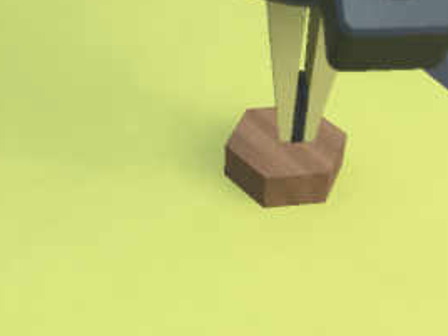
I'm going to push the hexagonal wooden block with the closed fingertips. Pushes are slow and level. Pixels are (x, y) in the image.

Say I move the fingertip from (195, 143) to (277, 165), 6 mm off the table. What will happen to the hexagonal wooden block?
It slides, and turns counterclockwise by about 25° (seen from above).
